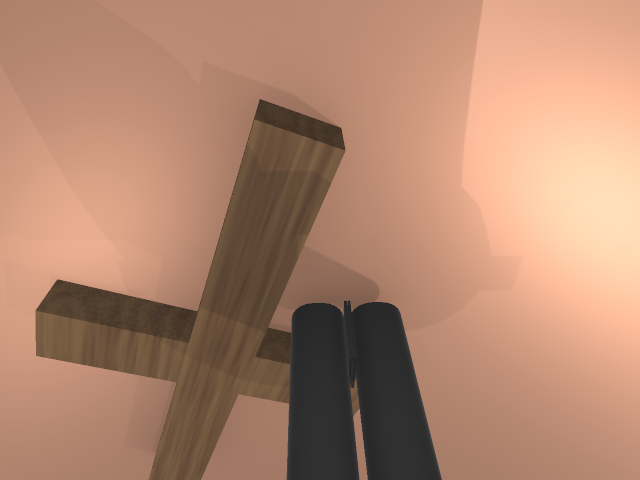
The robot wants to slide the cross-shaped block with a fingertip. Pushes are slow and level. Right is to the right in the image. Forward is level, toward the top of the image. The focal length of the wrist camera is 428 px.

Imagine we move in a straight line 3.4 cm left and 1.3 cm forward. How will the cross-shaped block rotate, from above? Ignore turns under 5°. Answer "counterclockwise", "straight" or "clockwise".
counterclockwise
